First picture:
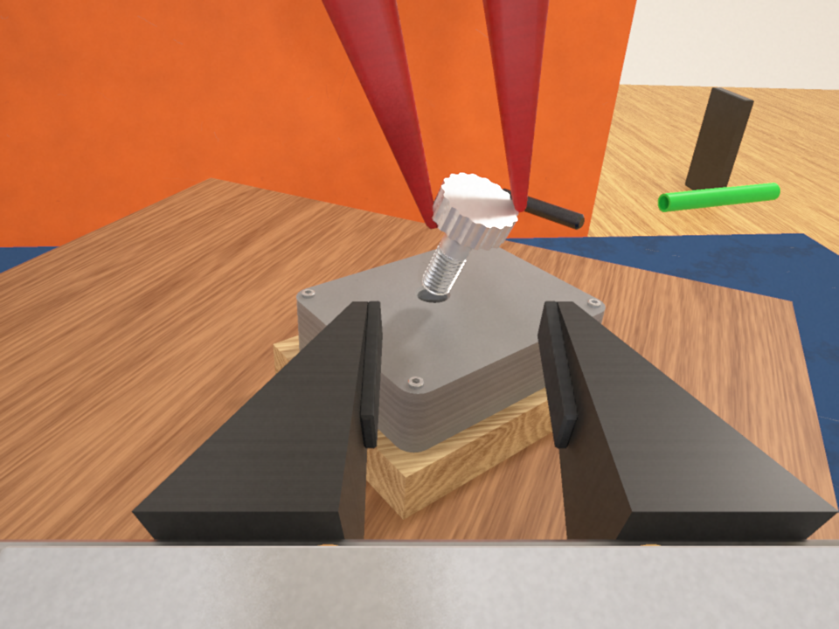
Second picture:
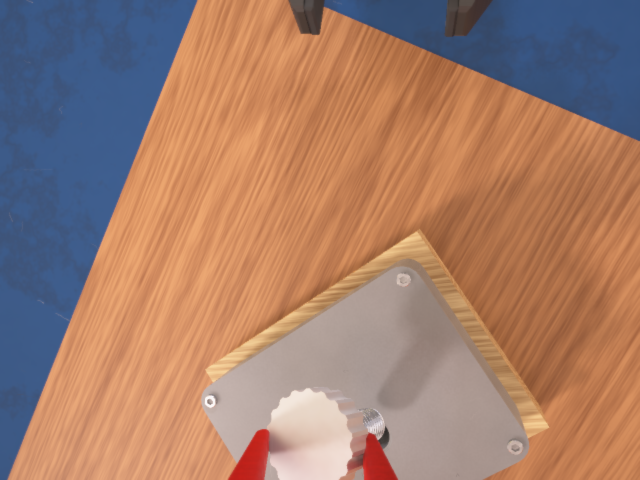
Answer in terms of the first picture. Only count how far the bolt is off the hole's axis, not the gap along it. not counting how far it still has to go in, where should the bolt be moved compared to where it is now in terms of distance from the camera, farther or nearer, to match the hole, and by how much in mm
farther, 8.7 mm

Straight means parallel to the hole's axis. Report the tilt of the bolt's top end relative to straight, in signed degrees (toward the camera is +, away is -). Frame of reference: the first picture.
+14°

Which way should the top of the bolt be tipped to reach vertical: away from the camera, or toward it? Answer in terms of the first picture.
away

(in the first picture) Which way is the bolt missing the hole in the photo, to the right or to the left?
It's missing it to the right.

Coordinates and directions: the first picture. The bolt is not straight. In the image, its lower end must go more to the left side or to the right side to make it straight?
right
